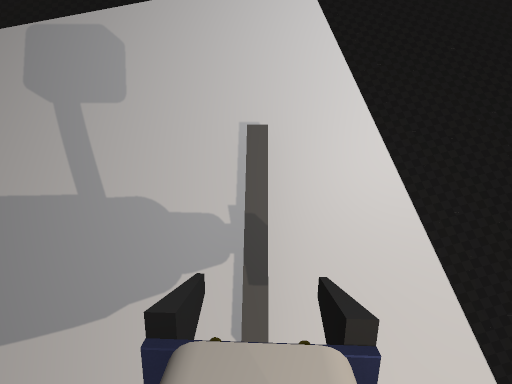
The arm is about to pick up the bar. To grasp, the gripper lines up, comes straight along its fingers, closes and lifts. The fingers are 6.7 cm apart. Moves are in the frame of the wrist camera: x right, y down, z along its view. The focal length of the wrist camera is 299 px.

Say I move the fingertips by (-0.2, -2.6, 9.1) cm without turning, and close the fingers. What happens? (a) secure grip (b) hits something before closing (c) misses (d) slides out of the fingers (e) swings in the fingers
a

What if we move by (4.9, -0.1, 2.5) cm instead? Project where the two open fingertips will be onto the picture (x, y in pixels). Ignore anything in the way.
(283, 269) and (383, 272)

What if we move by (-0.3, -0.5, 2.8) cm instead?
(208, 262) and (305, 265)
